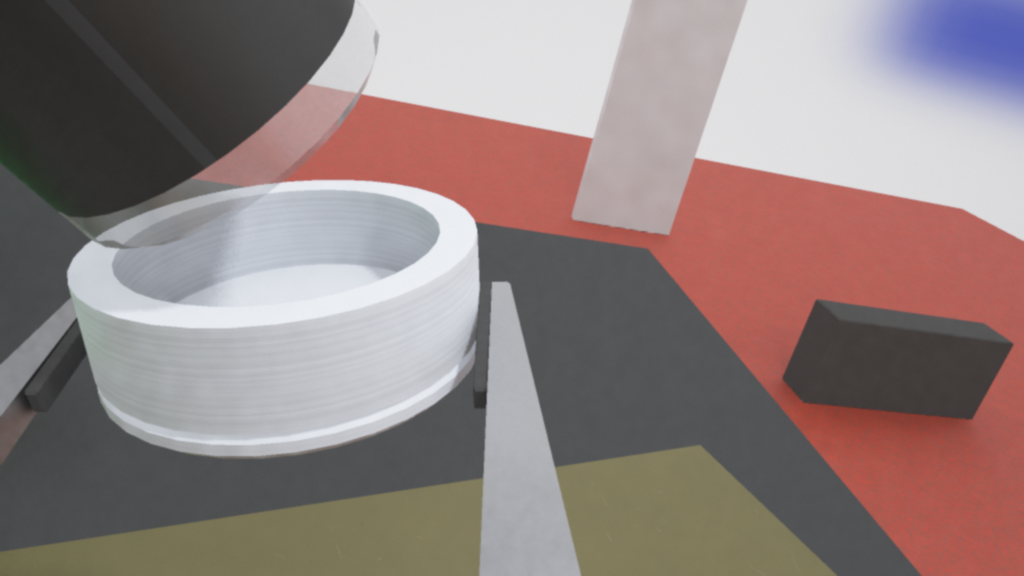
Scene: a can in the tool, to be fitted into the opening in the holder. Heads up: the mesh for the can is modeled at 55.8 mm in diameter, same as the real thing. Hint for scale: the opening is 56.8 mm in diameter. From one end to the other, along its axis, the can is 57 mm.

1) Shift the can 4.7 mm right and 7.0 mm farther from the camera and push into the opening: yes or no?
No. Swing the can's tail end 30° right and 13° farther from the camera, pivoting on its leading end. Then make that move, and push it straight in.
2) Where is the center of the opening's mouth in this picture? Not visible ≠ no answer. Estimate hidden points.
(283, 238)
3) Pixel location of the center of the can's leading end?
(235, 124)
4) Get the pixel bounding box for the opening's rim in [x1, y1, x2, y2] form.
[112, 189, 439, 306]
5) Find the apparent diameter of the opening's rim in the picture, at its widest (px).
330
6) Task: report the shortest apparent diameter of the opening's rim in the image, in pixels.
111
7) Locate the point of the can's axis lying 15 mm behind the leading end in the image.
(169, 47)
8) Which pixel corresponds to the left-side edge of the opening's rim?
(113, 259)
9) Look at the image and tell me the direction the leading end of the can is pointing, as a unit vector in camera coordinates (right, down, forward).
[0.42, 0.61, 0.67]
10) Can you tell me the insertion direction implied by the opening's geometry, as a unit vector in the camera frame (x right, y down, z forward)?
[0.02, 0.91, 0.42]
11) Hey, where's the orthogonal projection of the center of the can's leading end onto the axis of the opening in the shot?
(264, 112)
